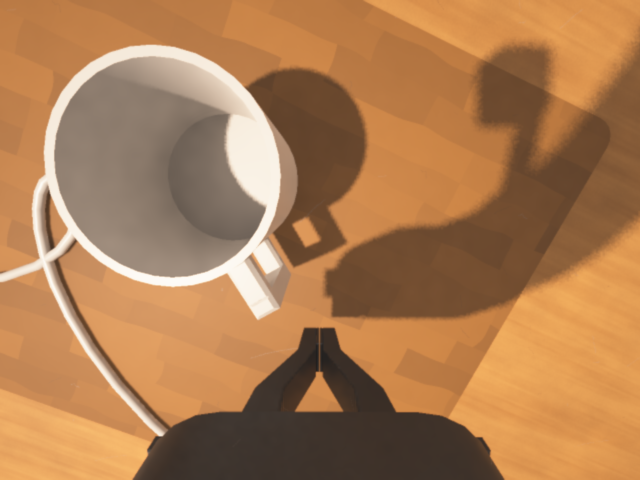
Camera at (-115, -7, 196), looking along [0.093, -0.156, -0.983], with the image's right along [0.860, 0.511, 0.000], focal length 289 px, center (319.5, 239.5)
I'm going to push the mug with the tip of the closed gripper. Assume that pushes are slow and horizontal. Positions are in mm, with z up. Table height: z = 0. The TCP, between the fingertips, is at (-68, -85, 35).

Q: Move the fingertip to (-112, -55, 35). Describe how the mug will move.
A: It slides along with almost no turn.

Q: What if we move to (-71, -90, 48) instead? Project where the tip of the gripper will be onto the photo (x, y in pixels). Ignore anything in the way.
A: (311, 356)

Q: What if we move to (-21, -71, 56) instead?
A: (407, 380)

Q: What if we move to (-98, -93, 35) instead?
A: (269, 328)
